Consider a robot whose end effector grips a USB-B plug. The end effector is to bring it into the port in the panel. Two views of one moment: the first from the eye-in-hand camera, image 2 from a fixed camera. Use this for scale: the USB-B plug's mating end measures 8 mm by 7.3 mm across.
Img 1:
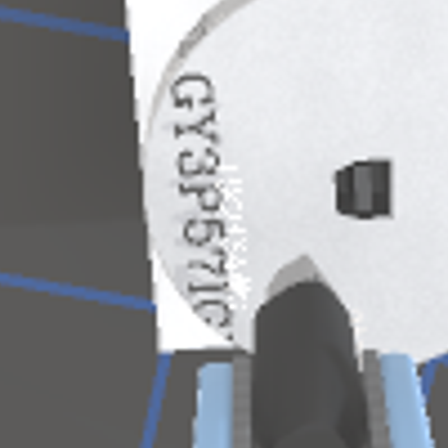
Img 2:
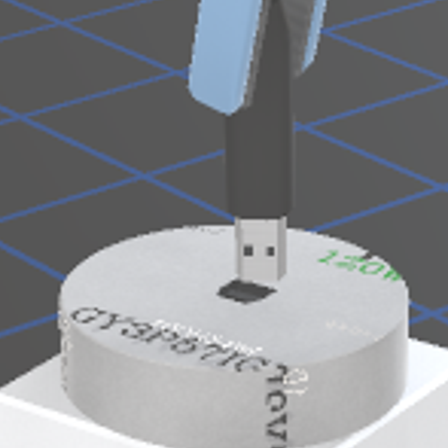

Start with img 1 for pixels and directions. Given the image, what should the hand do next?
Tilt the USB-B plug's rear end 3° right, pivoting on its leading end. Roll it 31° clockwise, as seen from its rear end. Move the USB-B plug 11.9 mm right and 7.8 mm to the near side. Then push it straight in.
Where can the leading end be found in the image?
(300, 289)
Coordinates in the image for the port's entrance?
(363, 189)
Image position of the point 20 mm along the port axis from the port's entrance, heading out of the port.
(381, 236)
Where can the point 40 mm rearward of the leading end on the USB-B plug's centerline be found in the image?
(309, 422)
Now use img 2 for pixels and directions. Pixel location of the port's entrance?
(244, 291)
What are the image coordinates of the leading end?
(261, 272)
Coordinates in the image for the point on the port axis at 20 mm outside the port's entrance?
(244, 180)
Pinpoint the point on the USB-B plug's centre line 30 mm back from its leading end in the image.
(258, 102)
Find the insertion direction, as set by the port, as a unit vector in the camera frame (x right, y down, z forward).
[0.01, 0.94, 0.33]
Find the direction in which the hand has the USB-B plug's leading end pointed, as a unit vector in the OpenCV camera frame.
[0.03, 0.93, 0.38]
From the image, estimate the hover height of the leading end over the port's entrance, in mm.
9.7 mm
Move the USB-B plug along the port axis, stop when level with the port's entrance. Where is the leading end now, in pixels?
(260, 327)
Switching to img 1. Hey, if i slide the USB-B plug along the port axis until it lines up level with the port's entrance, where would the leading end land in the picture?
(295, 264)
